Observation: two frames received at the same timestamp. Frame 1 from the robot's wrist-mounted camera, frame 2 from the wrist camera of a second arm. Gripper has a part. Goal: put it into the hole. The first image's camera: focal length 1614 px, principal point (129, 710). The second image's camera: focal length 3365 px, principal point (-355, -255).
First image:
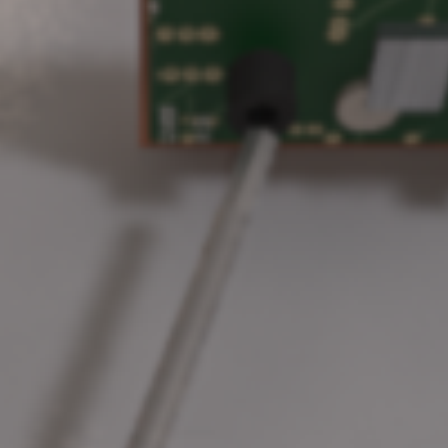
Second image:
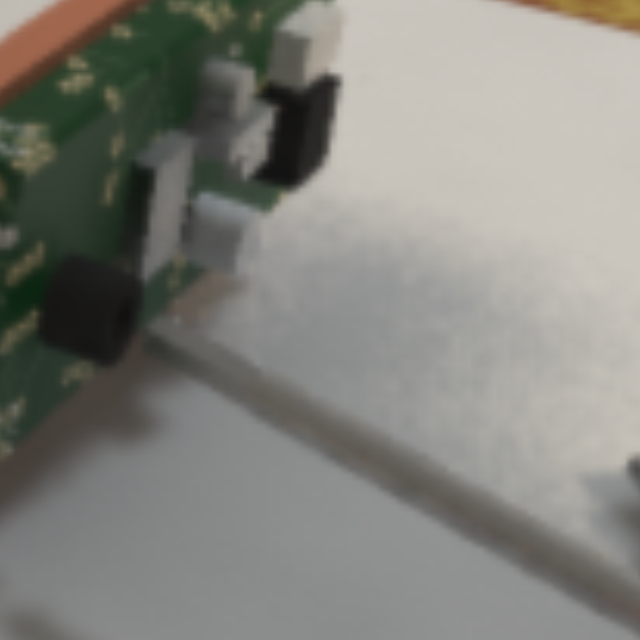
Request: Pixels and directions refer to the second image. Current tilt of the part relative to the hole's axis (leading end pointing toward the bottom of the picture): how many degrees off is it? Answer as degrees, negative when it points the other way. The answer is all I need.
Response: -9
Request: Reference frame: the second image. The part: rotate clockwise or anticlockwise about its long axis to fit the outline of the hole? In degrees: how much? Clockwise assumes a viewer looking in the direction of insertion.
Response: Can't tell exactly from this view: probably between 20° clockwise and 13° anticlockwise. A closer look or another angle would help.
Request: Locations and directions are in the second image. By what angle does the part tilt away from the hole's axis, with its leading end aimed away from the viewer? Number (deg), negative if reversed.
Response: 17
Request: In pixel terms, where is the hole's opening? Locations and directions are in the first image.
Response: (261, 117)
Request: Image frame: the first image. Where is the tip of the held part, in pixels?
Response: (262, 139)
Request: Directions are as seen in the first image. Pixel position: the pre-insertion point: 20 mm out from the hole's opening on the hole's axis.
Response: (267, 285)
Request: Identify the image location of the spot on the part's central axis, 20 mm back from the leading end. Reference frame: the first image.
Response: (202, 299)
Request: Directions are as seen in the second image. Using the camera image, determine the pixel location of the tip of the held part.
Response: (156, 333)
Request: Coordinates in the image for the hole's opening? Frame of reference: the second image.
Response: (123, 321)
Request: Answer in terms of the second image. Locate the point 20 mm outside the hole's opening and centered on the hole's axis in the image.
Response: (378, 410)
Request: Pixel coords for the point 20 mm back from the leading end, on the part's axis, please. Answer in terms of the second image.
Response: (369, 453)
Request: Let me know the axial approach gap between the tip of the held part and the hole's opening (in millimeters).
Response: 2.6
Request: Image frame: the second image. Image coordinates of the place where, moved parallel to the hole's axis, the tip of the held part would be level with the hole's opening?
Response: (123, 321)
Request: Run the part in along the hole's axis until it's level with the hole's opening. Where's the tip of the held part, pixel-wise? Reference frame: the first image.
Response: (262, 117)
